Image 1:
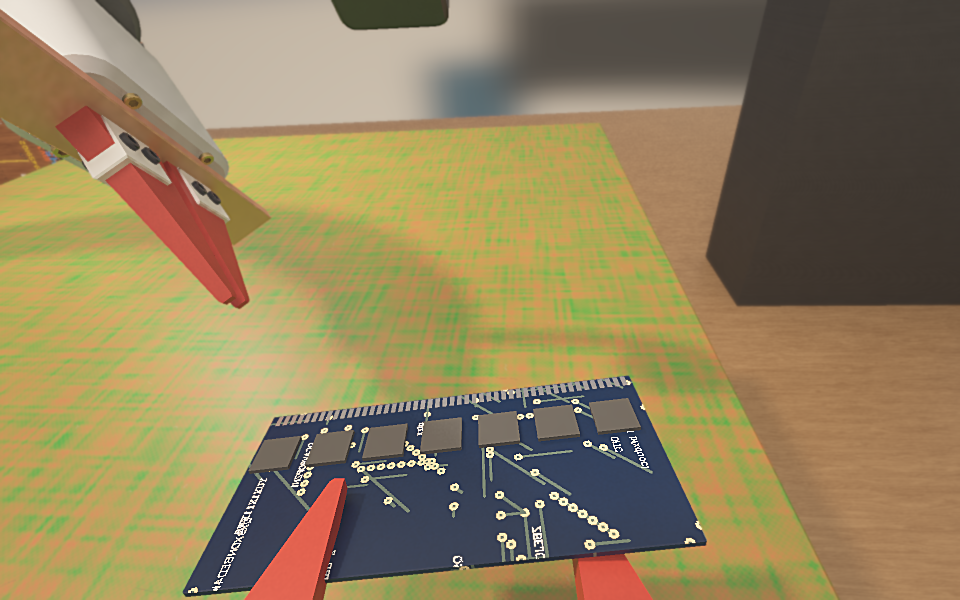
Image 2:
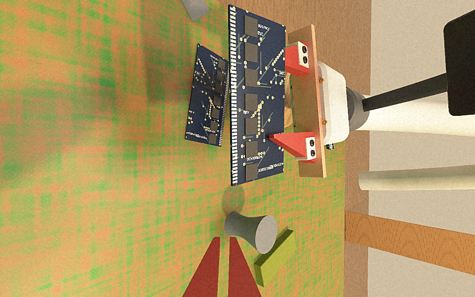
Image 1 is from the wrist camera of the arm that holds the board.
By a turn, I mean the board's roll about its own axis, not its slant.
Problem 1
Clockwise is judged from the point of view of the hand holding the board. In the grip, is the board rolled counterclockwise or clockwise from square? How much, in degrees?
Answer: 8 deg counterclockwise
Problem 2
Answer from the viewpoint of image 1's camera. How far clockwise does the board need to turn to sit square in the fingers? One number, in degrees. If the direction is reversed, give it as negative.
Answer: 8
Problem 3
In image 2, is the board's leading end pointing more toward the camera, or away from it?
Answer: toward
